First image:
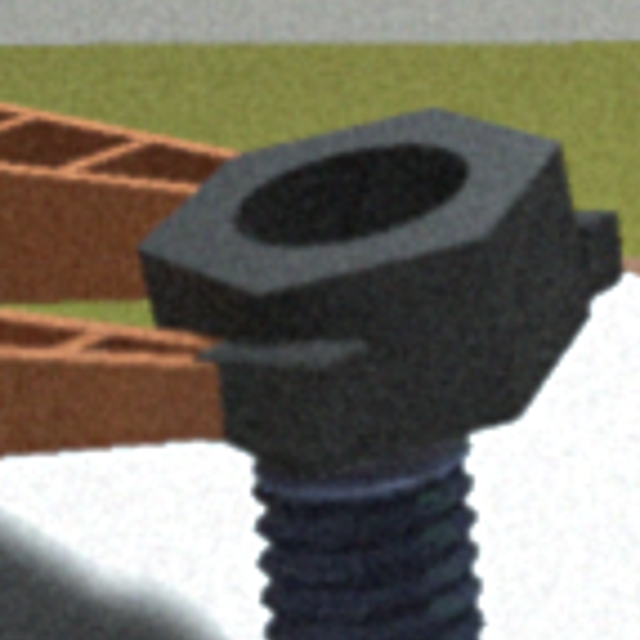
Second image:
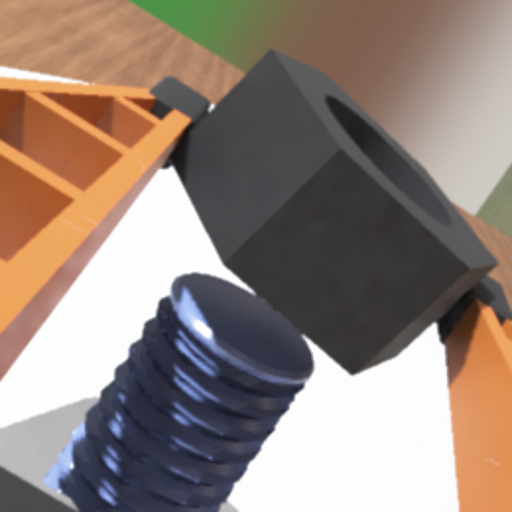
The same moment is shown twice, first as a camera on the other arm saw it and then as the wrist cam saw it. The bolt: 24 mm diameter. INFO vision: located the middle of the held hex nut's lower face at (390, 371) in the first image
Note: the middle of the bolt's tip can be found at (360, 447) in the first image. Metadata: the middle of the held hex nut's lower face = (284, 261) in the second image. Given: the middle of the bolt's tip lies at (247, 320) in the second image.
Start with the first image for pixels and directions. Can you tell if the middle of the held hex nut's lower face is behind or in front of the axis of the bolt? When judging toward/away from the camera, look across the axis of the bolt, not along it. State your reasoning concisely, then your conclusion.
The first image: leading end at (390, 371), bolt at (360, 447)
The second image: leading end at (284, 261), bolt at (247, 320)
Let g be the gap along the axis, d the offset away from the first image's camera, and s the offset to the right in the first image
s ≈ 3.7 mm
In the first image it looks 7.4 mm out along the axis: 0.96 g + 0.3 d = 7.4
In the second image it looks -0.2 mm across the axis (right is positive): -0.76 d - 0.65 s = -0.2
Solving: g = 8.6 mm, d = -2.9 mm
=> In front

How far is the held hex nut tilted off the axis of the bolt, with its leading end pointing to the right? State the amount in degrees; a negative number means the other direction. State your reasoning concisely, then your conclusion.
Leading end at (390, 371)
20 mm back along its center line: (352, 197)
If it were straight, that would be at (375, 183)
The difference has a component of 23.3 px to the left
At about 9.77 px/mm, that's 23.3 / 9.77 = 2.4 mm
Its rear end leans asin(2.4 / 20) = 7° that way, so its leading end points to the right
=> 7

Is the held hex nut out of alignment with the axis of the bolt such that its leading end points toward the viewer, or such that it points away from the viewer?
Away
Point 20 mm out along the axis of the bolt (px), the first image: (345, 262)
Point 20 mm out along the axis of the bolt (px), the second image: (326, 202)
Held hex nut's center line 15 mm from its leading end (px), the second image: (361, 187)
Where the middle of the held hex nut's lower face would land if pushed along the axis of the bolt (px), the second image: (252, 309)
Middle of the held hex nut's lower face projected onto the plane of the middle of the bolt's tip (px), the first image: (396, 451)
